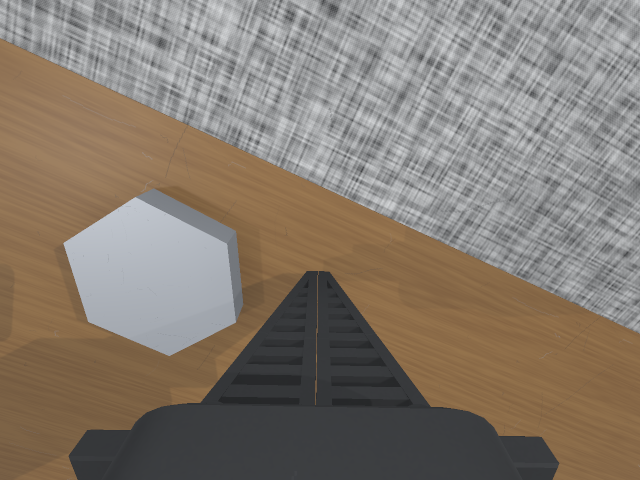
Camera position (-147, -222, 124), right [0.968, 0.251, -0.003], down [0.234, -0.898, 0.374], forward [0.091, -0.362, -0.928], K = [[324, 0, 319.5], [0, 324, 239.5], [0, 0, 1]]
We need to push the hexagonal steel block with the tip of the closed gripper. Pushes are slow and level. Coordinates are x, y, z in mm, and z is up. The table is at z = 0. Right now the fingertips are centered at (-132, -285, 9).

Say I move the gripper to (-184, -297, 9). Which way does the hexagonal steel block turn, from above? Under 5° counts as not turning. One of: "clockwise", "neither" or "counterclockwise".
neither

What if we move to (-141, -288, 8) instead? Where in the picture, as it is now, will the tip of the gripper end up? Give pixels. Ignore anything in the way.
(293, 282)

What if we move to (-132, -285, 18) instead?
(317, 293)

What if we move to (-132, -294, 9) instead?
(312, 300)
